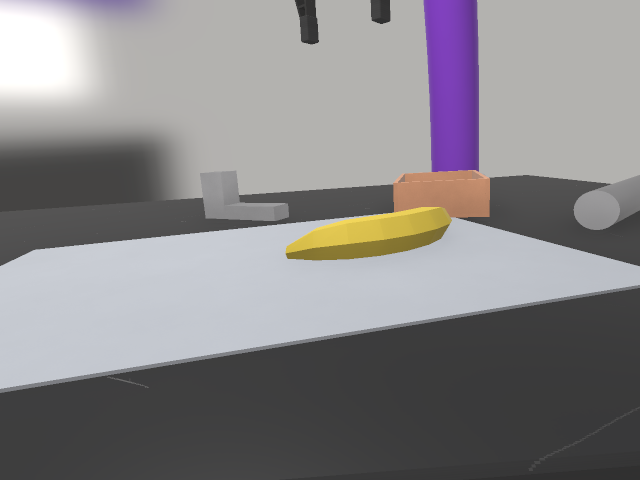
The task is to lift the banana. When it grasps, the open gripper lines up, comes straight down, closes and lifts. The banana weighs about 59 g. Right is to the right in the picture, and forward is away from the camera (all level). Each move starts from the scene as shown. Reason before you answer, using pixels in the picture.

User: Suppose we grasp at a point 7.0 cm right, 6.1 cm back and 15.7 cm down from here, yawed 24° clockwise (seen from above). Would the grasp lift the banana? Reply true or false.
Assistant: Open fingertips: (418, 214) and (479, 224)
Their height above the table: 1.1 cm
Way in: clear.
The fingers overlap it by 1.0 cm from their tips.
They meet a corner or a slope.
That's too steep for friction to hold.
Answer: false

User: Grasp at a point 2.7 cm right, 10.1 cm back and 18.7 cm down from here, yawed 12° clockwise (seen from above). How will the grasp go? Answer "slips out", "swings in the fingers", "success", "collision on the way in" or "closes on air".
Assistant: Open fingertips: (370, 266) and (442, 284)
Their height above the table: -1.9 cm
Way in: a finger hits the table at (461, 256).
Answer: collision on the way in

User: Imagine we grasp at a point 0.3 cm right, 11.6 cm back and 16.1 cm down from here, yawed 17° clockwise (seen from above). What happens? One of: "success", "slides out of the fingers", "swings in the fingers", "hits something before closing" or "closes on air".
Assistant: Open fingertips: (341, 239) and (406, 255)
Their height above the table: 0.6 cm
Way in: clear.
The fingers overlap it by 1.8 cm from their tips.
Width at the pads: 3.2 cm
Once gripped, the pads press on it about 5° from head-on.
Weight: about 59 g
Center of mass: (392, 231), 2.6 cm horizontally from the middle of where it's gripped
The pads can hold that.
Answer: success

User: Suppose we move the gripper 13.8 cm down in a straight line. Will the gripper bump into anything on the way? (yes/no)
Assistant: Path of the gripper's tip: (343, 32) to (351, 193)
Height above the table: 16.8 cm to 3.0 cm
Nothing is in the way.
Answer: no

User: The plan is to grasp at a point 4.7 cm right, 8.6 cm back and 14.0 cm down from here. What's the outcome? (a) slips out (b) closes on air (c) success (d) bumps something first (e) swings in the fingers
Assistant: Open fingertips: (385, 202) and (471, 205)
Their height above the table: 2.8 cm
Way in: clear.
Between the pads: nothing. They close 0.3 cm short of it.
Answer: b
